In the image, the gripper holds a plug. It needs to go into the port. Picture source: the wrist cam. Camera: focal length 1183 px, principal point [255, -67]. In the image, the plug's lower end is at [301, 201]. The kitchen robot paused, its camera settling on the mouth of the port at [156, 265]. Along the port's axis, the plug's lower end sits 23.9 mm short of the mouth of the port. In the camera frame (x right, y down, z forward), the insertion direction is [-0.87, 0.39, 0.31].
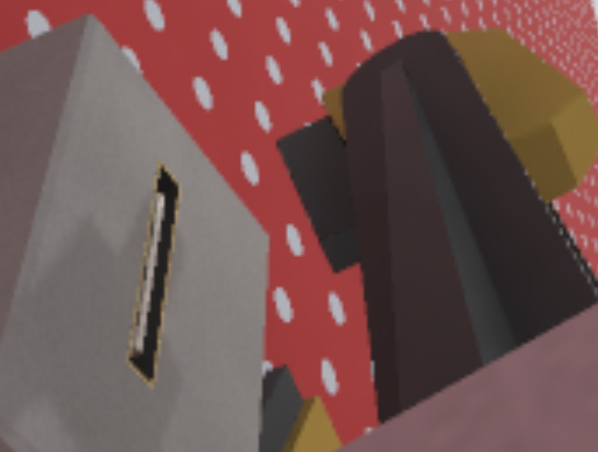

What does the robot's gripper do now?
Tilt the plug's tail end 6 degrees toward the bottom of the picture and 20 degrees nearer to the camera, pivoting on its leading end. Turn it 17 degrees anticlockwise, as seen from its tail end. Move the plug 1 mm toward the bottom of the picture and 3 mm further from the camera. Then guide it straight in.

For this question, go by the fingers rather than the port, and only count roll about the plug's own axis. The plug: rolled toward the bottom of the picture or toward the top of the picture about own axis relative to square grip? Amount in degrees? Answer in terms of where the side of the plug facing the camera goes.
1 degree down
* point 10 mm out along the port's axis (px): [220, 242]
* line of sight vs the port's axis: 62 degrees
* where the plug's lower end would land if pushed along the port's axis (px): [141, 258]
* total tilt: 21 degrees
